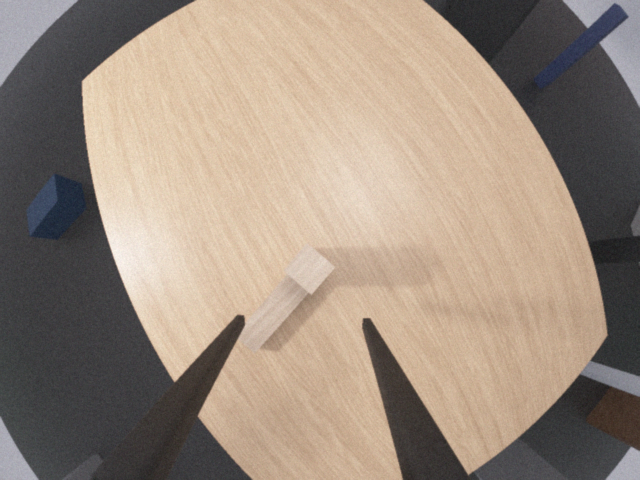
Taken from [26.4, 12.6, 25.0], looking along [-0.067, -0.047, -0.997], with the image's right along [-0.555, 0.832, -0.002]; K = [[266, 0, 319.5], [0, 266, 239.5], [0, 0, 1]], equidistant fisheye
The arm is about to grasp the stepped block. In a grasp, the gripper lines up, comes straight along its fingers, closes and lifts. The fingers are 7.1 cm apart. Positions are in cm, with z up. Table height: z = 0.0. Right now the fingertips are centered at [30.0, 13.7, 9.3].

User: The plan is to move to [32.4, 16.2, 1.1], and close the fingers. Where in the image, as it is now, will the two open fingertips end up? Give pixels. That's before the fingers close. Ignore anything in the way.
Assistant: [278, 336] and [355, 337]

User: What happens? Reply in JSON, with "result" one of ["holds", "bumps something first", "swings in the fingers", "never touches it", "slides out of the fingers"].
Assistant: {"result": "never touches it"}
